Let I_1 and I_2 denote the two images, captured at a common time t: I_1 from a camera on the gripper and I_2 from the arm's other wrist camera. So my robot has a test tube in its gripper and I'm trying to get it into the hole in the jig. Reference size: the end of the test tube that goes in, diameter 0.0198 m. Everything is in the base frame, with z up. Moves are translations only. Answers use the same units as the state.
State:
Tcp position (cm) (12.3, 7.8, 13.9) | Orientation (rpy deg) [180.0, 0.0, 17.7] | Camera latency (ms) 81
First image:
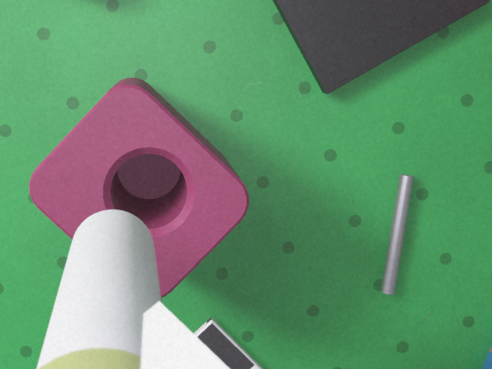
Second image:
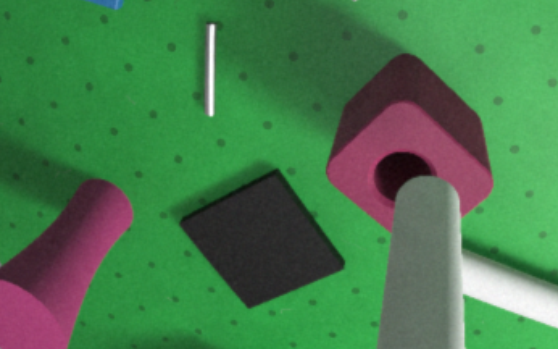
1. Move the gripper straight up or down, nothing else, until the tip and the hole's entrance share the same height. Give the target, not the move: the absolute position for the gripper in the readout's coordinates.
(12.3, 7.8, 11.1)
